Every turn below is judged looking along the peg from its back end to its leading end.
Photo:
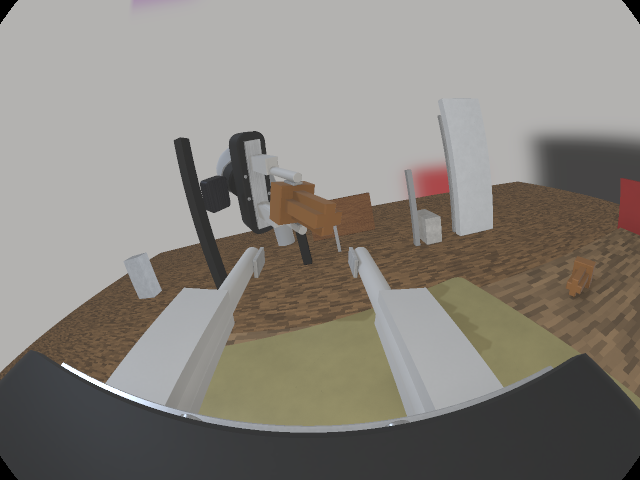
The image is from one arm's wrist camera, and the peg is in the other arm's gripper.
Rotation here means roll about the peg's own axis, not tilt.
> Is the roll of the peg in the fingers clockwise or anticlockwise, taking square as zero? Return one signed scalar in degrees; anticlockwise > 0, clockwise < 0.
11
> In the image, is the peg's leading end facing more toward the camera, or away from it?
Toward
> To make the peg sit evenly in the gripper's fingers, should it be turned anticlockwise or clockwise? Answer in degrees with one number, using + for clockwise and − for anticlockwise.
11
